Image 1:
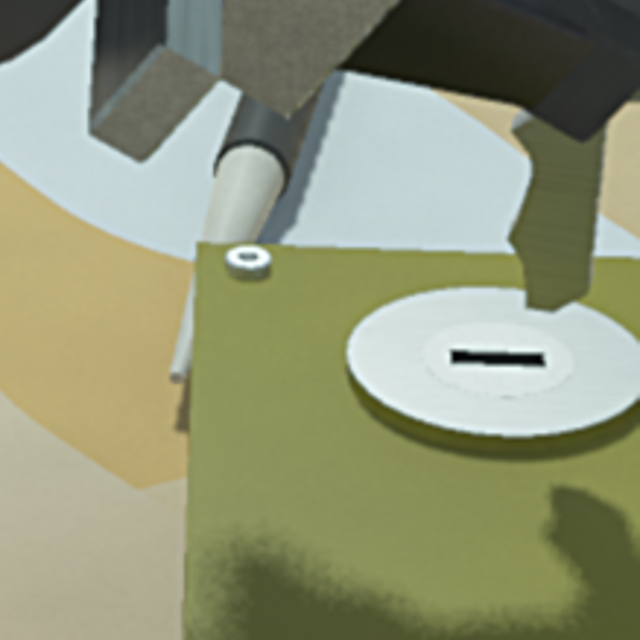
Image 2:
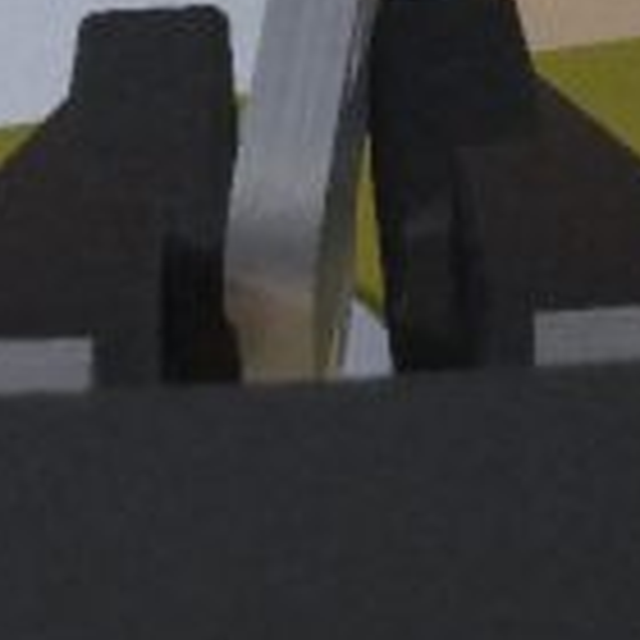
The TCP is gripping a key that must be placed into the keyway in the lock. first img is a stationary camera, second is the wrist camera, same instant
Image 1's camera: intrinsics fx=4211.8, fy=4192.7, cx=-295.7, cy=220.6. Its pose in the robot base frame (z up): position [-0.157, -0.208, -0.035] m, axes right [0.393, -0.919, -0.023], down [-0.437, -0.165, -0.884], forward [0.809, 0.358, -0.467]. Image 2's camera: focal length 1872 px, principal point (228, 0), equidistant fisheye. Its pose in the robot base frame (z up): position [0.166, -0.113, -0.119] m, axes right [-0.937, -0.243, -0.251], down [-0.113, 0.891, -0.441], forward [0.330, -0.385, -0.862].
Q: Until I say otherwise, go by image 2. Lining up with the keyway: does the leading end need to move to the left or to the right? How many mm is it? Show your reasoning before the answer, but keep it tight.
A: Leading end at (325, 354), keyway at (219, 454)
Gap along the axis ≈ 12.1 mm
Pushed straight in, it lands at (361, 400)
Its miss has a component of 142.3 px to the right
Scale that way ≈ 13.99 px/mm
Offset = 142.3 / 13.99 = 10.2 mm
So: Left, 10.2 mm

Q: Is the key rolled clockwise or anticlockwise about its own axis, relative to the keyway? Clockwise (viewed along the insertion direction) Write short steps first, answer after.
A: Across its leading end, its midline runs from (305, 351) to (345, 357)
Matched to the keyway, that would run from (305, 355) to (345, 353)
So it's rolled about 12° clockwise
So: Clockwise

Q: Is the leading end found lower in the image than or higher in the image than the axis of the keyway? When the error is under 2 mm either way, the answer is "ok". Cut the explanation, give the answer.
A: Higher

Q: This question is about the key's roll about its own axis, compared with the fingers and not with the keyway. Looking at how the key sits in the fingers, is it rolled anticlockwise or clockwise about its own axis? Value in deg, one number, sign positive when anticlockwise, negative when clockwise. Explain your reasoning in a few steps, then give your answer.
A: Across its leading end, its midline runs from (305, 351) to (345, 357)
Square in the fingers, that would run from (305, 355) to (345, 353)
So it's rolled about 12° clockwise
So: -12

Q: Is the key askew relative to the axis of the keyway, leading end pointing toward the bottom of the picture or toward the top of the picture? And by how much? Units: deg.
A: 0 deg

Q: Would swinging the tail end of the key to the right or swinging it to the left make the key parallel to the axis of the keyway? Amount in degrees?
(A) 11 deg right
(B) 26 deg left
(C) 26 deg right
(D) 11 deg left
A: D

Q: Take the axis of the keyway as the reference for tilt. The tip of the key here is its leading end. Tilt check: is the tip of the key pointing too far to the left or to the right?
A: left
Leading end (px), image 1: (541, 303)
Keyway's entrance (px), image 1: (497, 359)
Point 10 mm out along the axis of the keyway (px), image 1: (504, 270)
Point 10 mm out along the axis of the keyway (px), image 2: (180, 420)
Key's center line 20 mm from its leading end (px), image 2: (321, 249)
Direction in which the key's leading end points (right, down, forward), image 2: [0.06, 0.46, 0.89]
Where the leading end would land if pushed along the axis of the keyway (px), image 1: (532, 412)
